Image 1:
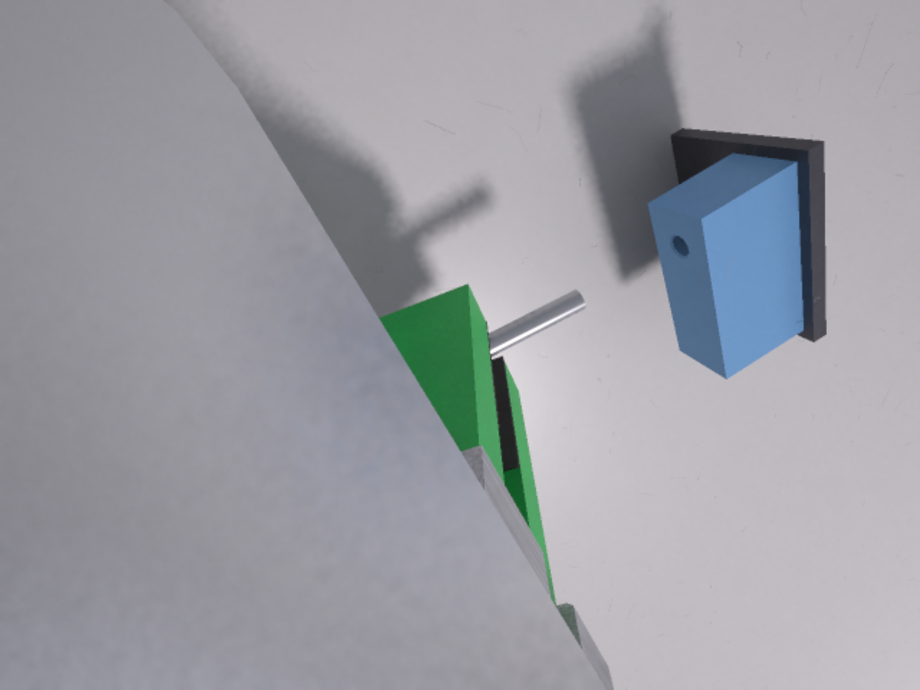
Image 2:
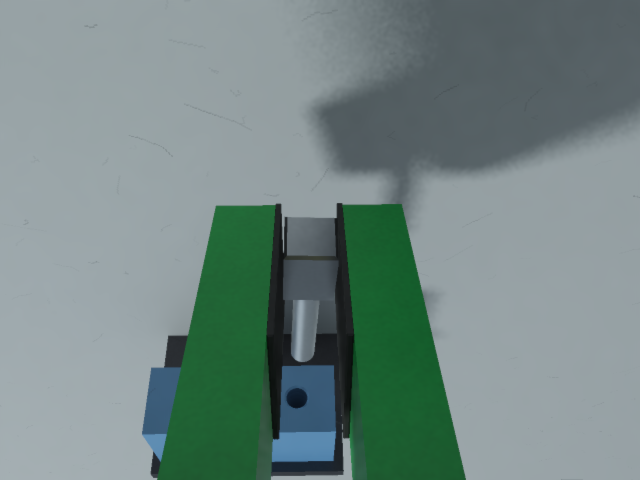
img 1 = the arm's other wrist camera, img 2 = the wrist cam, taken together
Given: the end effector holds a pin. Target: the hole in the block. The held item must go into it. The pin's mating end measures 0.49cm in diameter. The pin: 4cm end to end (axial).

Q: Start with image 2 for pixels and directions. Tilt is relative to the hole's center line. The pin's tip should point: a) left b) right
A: b
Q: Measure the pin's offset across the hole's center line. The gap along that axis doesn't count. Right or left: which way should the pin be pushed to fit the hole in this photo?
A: It should be pushed to the left.
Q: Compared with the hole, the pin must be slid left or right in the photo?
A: Left
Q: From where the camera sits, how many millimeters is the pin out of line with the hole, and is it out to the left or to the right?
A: 1.8 mm, to the right
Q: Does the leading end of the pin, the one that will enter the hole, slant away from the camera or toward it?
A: toward
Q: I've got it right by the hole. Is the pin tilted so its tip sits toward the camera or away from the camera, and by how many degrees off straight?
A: Tip toward the camera, 3°
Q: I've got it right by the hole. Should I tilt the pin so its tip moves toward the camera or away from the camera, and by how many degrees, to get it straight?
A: Tip away from the camera, 3°
